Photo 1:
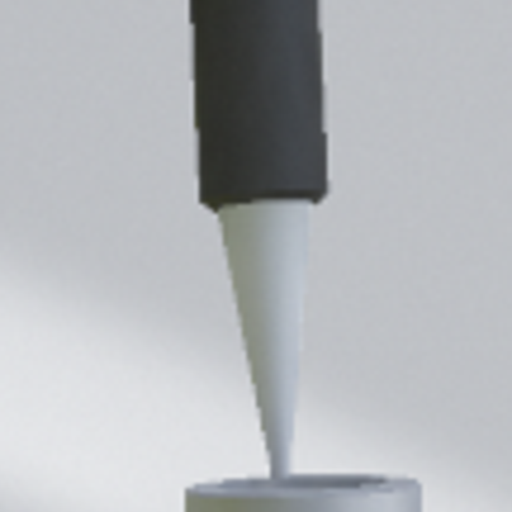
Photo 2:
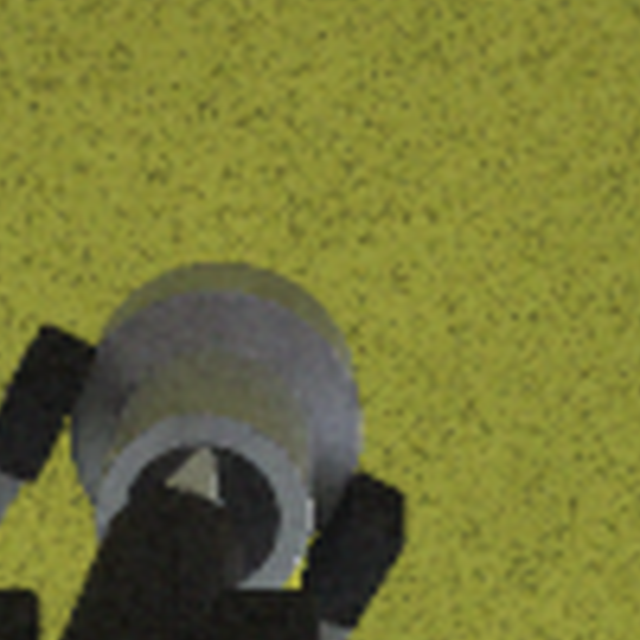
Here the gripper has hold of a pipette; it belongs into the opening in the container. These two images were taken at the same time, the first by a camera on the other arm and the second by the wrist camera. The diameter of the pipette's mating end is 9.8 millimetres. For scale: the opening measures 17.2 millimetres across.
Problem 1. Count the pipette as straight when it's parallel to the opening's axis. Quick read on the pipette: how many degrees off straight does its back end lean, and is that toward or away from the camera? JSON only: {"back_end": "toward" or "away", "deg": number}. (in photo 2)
{"back_end": "away", "deg": 2}

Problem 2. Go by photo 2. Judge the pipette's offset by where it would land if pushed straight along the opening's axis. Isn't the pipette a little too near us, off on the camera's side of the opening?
Yes

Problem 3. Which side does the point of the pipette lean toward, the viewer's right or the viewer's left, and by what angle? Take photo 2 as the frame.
The viewer's right, 3°

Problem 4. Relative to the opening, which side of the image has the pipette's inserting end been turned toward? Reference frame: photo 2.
Right

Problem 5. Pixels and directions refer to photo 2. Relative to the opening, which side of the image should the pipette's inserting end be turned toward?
Left
